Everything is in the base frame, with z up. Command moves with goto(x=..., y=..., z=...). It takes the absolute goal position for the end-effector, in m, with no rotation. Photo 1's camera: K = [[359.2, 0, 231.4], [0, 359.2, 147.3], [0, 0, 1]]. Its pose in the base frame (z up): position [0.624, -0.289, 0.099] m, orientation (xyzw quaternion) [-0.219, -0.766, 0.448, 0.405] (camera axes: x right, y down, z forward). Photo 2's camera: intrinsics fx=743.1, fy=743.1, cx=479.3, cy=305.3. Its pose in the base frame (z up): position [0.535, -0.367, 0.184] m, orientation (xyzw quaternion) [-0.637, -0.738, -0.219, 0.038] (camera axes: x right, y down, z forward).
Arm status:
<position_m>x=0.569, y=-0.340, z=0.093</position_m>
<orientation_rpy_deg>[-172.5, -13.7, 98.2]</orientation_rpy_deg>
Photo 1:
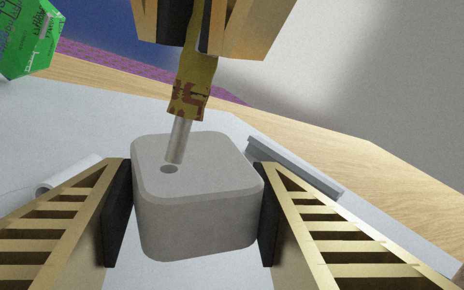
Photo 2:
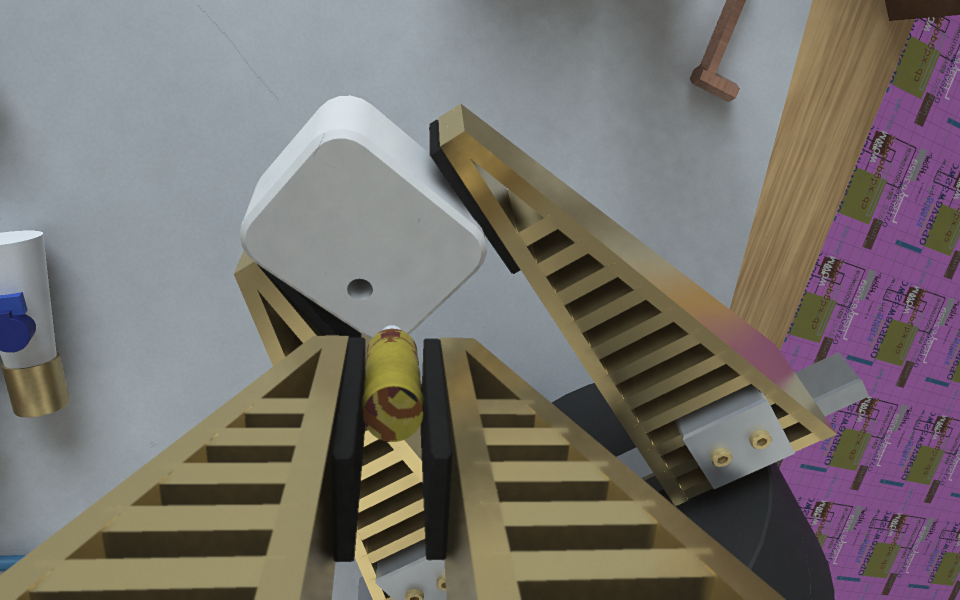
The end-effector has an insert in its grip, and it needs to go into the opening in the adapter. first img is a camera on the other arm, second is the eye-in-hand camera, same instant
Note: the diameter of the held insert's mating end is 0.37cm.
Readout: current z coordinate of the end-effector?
0.093 m
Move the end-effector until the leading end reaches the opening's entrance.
goto(x=0.563, y=-0.345, z=0.088)
